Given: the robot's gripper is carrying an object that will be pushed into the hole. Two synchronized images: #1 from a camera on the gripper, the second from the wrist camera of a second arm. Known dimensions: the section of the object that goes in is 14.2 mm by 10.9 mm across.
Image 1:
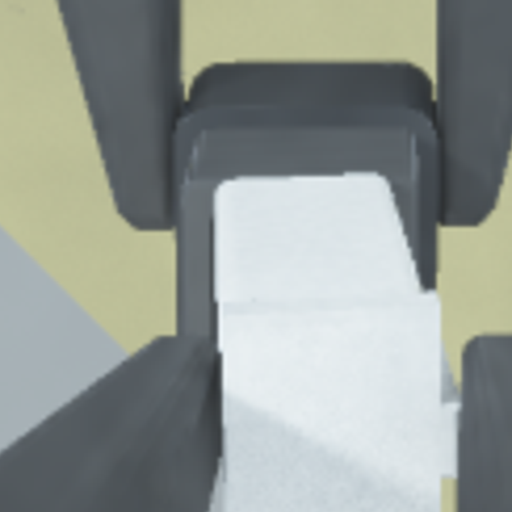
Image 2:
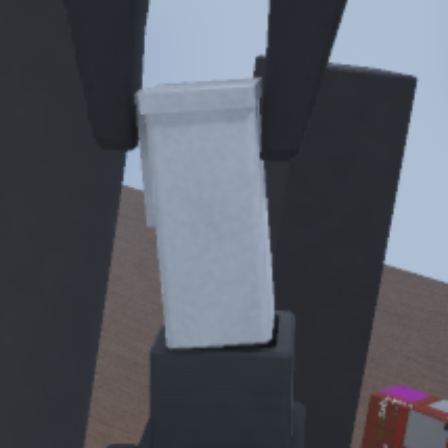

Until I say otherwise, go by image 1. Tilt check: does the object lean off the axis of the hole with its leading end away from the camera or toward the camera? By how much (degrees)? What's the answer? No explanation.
1° away
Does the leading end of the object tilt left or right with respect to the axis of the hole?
left
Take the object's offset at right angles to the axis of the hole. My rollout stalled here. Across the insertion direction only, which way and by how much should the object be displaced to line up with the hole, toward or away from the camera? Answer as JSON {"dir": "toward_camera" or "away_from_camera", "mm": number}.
{"dir": "away_from_camera", "mm": 2.5}
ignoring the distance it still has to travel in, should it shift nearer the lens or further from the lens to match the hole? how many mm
further from the lens, 2.5 mm
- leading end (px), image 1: [303, 282]
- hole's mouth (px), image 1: [300, 315]
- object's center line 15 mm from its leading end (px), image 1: [318, 369]
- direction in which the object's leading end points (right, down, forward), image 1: [-0.19, -0.18, 0.97]
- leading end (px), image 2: [223, 329]
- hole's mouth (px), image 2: [226, 329]
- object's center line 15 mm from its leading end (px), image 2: [212, 193]
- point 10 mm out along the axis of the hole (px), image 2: [228, 240]
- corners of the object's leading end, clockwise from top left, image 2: [180, 315], [275, 309], [271, 343], [165, 351]
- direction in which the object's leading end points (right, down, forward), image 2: [0.06, 0.98, 0.18]
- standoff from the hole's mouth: 0.7 mm
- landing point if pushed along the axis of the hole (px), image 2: [223, 335]
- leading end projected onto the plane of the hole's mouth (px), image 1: [303, 278]
